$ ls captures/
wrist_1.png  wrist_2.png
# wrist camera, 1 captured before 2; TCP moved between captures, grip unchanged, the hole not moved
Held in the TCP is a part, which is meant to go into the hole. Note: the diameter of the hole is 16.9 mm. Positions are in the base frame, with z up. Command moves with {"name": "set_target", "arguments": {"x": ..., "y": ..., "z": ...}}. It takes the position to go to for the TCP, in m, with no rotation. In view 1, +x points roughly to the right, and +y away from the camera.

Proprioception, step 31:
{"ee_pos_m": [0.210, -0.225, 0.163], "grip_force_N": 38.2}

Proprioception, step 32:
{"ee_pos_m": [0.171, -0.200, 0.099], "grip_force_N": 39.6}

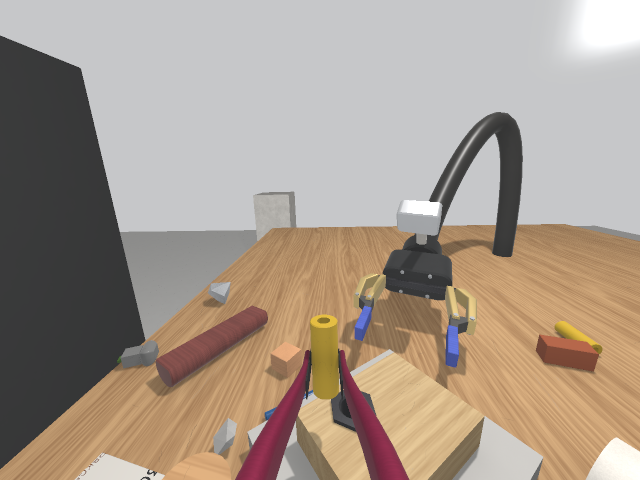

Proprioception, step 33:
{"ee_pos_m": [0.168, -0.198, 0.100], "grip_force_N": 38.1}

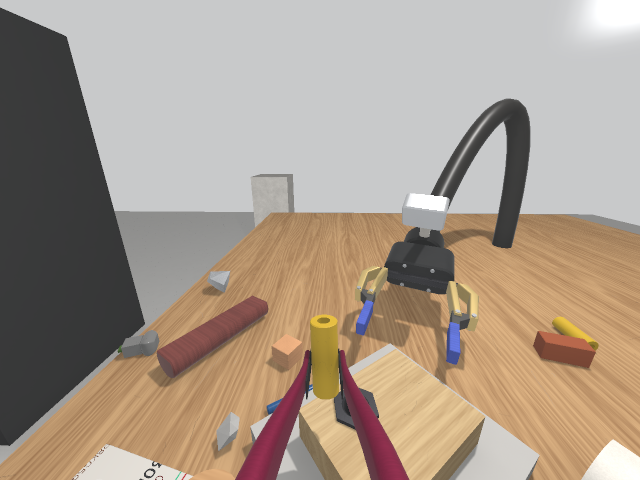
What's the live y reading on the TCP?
-0.198 m
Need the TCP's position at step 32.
[0.171, -0.200, 0.099]
